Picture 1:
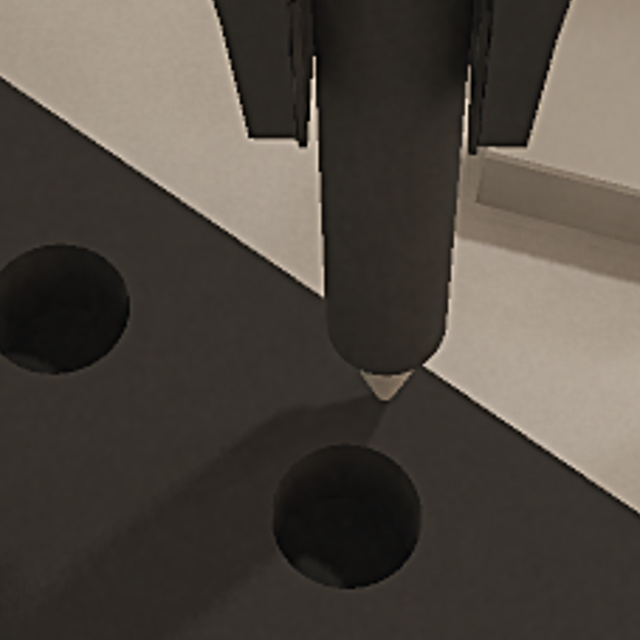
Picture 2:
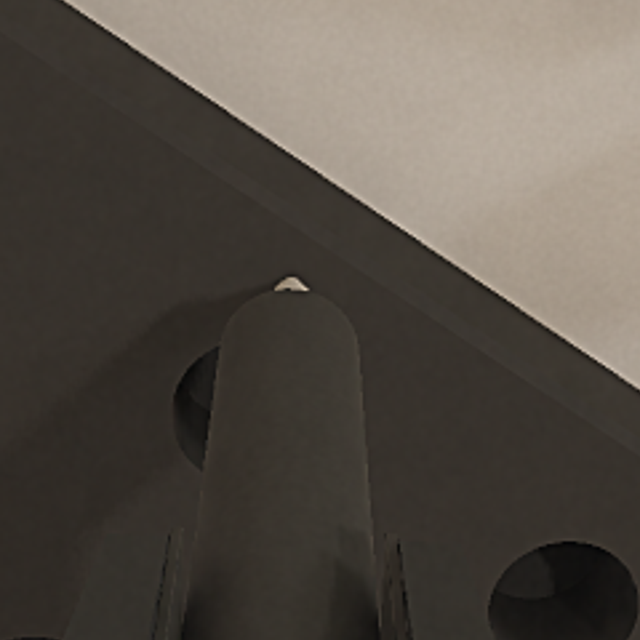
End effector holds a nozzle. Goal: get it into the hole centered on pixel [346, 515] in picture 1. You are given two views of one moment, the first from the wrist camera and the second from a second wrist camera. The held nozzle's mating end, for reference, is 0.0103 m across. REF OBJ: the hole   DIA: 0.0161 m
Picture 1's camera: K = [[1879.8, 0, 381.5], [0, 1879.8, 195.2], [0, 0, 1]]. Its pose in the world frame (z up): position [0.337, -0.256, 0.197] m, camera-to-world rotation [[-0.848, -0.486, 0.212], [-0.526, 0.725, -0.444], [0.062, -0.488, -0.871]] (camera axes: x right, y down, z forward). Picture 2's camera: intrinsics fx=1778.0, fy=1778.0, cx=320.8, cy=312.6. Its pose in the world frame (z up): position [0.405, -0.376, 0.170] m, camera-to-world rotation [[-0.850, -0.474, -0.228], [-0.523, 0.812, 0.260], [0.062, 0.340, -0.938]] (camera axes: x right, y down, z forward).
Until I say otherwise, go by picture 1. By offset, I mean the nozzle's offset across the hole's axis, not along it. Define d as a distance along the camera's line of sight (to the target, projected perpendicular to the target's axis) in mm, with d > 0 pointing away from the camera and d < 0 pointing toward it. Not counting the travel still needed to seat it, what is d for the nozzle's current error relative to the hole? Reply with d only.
14.2
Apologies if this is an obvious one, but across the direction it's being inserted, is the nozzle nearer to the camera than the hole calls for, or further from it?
further
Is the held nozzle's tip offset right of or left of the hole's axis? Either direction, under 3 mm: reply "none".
none
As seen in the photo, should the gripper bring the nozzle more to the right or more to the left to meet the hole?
It should bring it more to the left.
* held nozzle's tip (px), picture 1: (385, 391)
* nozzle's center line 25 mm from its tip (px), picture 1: (387, 289)
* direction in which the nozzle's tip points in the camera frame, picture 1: [-0.01, 0.49, 0.87]
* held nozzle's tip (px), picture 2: (291, 287)
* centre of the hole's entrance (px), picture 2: (251, 414)
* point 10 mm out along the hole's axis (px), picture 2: (254, 455)
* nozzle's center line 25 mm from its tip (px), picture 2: (288, 385)
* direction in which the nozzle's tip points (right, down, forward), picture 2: [-0.01, -0.34, 0.94]
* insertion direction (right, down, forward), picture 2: [-0.06, -0.34, 0.94]
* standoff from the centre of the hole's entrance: 1.3 mm
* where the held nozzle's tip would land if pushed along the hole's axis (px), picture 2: (290, 283)
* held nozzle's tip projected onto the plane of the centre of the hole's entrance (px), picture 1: (384, 396)
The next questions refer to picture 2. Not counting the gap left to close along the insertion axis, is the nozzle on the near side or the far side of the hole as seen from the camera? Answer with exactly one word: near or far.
near
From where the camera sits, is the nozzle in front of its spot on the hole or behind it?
in front
